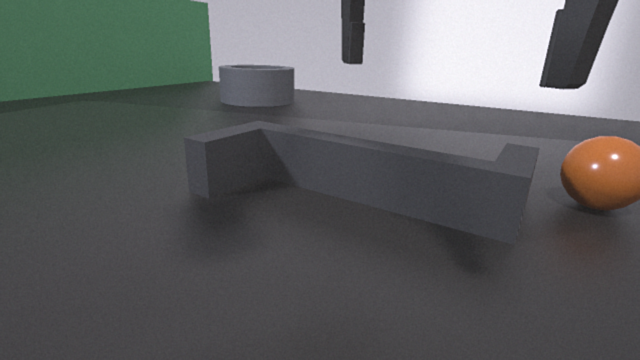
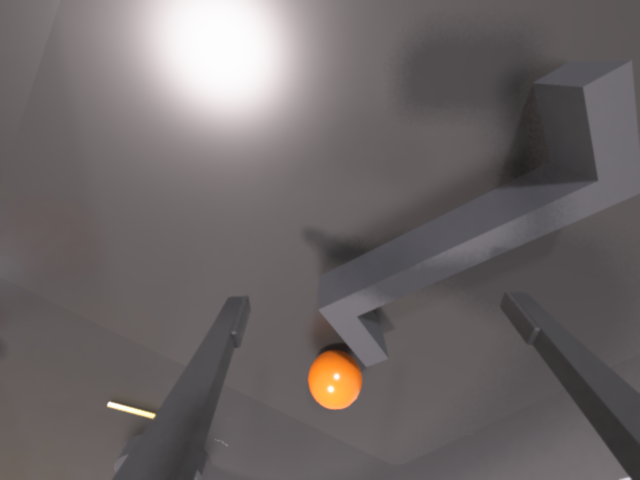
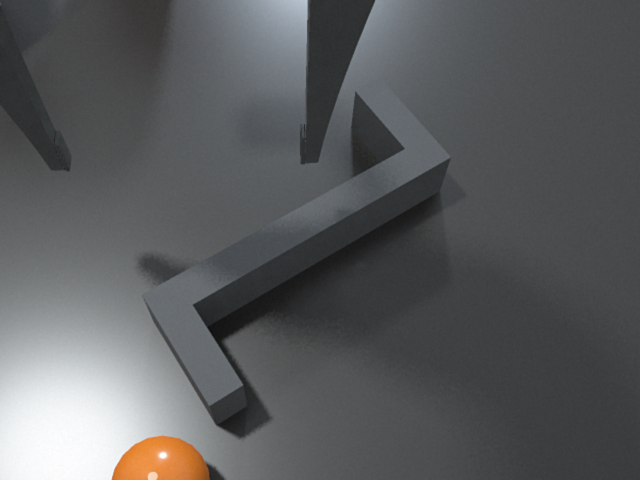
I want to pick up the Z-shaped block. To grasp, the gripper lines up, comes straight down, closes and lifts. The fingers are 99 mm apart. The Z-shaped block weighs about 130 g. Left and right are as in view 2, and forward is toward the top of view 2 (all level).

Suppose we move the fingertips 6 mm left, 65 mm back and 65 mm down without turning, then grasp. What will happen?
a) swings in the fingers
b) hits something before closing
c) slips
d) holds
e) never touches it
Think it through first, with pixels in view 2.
Open fingertips: [272, 309] and [414, 307]
Their height above the table: 9 mm
Way in: clear.
The fingers overlap it by 24 mm from their tips.
Width at the pads: 22 mm
Once gripped, the pads press on it about 25° from head-on.
Weight: about 130 g
Center of mass: [449, 242], 78 mm horizontally from the middle of where it's gripped
That's more twist than the pads can resist.
Answer: a
